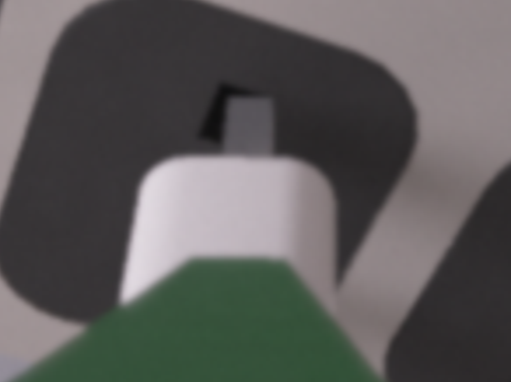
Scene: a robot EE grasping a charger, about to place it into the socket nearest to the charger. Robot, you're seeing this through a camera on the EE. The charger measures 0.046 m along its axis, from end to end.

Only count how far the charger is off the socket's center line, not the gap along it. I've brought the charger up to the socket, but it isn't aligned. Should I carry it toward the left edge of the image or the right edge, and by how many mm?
The left edge, 5.9 mm
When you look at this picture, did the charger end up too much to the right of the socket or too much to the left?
right
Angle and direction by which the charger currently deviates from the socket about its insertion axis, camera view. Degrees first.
21° counterclockwise
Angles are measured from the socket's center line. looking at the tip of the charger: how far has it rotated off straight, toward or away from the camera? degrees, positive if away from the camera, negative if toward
+4°
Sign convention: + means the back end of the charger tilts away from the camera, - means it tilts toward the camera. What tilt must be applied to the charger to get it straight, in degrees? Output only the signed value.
+4
